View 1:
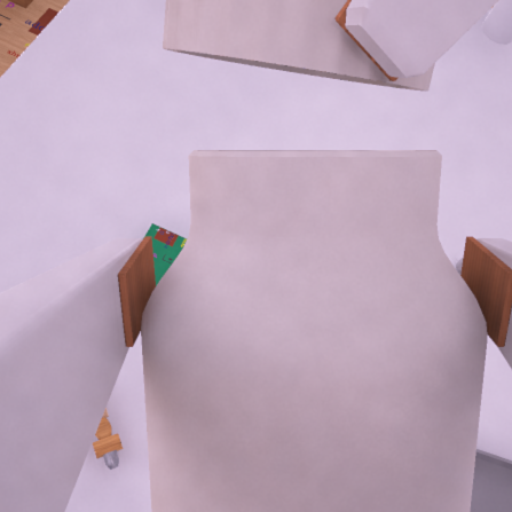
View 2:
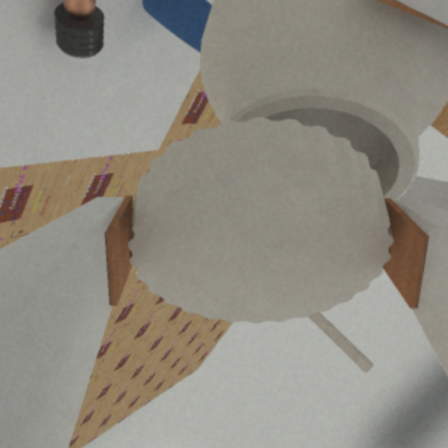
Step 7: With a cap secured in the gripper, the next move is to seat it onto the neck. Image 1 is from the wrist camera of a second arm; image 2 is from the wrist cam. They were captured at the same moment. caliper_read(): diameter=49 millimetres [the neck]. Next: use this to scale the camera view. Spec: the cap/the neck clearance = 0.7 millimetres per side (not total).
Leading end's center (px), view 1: (295, 70)
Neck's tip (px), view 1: (313, 150)
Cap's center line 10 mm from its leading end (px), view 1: (303, 19)
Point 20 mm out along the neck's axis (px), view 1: (315, 41)
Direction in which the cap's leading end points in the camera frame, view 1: [-0.15, 0.93, 0.35]
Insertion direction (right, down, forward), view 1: [0.00, 0.97, 0.24]
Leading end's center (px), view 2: (256, 212)
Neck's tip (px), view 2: (313, 168)
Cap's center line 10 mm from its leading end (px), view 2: (258, 247)
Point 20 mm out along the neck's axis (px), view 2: (306, 236)
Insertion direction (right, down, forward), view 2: [0.17, -0.82, 0.55]
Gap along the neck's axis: 16.4 mm
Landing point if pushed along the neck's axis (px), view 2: (265, 158)
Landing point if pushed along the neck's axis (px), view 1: (294, 150)
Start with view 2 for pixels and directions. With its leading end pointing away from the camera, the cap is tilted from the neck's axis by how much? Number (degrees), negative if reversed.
5
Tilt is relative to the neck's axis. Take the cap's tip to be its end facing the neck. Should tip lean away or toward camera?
toward
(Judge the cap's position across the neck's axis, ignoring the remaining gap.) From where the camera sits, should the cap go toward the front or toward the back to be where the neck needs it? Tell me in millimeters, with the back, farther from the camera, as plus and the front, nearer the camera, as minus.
+1.6 mm
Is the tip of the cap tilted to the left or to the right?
The tip is tilted to the left.
